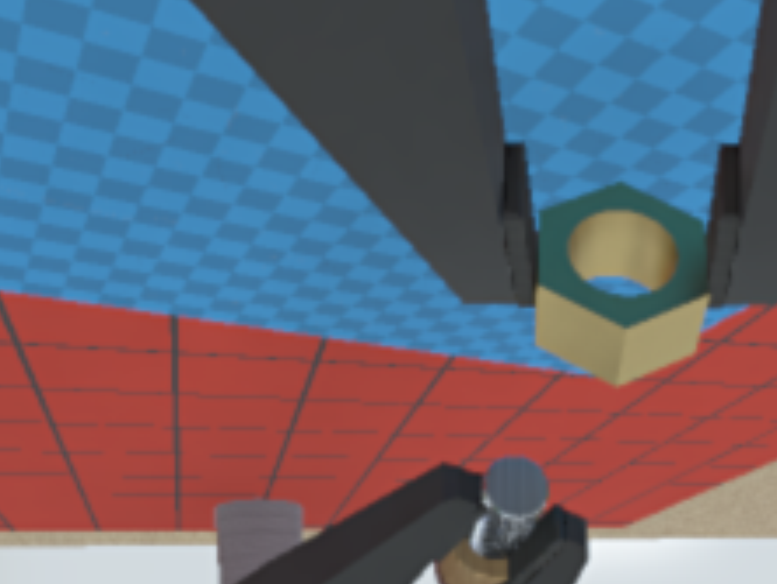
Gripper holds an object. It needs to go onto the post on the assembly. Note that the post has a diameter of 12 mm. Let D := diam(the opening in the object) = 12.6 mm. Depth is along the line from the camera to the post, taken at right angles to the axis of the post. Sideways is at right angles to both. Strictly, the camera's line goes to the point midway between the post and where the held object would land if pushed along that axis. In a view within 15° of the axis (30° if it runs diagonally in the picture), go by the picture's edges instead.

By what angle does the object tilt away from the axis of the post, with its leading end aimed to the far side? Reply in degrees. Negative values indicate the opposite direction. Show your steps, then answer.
Leading end at [614, 314]
10 mm back along its center line: [623, 253]
If it were straight, that would be at [636, 271]
The difference has a component of 11.4 px to the far side
At about 7.65 px/mm, that's 11.4 / 7.65 = 1.5 mm
Its back end leans asin(1.5 / 10) = 9° that way, so its leading end points to the near side
Answer: -9
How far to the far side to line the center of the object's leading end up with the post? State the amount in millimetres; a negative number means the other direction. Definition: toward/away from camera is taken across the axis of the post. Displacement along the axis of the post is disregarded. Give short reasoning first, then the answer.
Leading end at [614, 314], post at [517, 486]
Gap along the axis ≈ 54.0 mm
Pushed straight on, it lands at [537, 468]
Its miss has a component of 25.6 px to the far side
Scale that way ≈ 5.37 px/mm
Offset = 25.6 / 5.37 = 4.8 mm
Answer: -4.8
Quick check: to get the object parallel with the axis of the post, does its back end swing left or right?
right
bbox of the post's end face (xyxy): [483, 454, 549, 518]
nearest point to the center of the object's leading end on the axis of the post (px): [586, 339]
